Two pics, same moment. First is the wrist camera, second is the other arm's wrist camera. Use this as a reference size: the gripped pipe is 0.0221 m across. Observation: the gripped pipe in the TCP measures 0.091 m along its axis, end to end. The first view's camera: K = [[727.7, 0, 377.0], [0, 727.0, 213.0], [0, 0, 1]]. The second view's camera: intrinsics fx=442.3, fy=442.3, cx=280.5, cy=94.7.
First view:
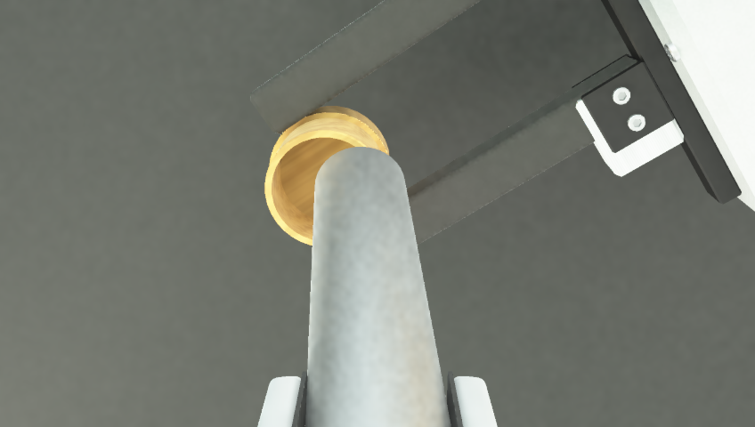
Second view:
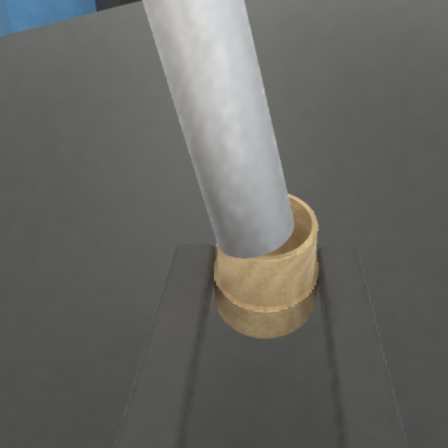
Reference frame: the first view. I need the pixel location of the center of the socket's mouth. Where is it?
(325, 190)
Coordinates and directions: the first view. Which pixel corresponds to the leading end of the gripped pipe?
(360, 187)
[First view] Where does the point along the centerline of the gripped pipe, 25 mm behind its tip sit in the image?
(364, 243)
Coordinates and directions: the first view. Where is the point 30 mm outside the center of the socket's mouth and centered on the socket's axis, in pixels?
(315, 227)
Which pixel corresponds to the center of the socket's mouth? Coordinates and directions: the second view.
(267, 221)
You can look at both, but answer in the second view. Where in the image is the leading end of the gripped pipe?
(255, 229)
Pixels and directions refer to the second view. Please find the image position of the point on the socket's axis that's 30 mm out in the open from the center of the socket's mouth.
(269, 135)
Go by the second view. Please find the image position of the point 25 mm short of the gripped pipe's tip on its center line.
(234, 152)
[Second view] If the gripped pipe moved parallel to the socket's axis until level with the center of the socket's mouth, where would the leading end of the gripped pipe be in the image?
(255, 242)
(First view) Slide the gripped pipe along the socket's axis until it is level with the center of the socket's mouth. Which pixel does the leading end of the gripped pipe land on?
(360, 183)
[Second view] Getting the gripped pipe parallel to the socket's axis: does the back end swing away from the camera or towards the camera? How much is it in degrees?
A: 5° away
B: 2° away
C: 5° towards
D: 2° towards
C
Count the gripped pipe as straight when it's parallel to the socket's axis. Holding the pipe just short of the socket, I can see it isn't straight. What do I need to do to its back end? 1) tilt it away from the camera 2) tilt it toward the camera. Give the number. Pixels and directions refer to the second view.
2
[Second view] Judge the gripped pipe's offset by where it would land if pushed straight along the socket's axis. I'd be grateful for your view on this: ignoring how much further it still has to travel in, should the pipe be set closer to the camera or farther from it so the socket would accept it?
farther
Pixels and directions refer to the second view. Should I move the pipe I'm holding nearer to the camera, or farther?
I should move it farther.
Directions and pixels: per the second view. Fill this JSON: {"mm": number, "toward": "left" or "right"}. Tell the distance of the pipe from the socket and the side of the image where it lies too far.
{"mm": 3, "toward": "left"}
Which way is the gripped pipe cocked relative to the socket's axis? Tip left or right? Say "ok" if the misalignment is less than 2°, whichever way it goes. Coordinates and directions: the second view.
Right
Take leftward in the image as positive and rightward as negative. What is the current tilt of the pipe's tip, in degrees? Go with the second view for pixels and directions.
-13°
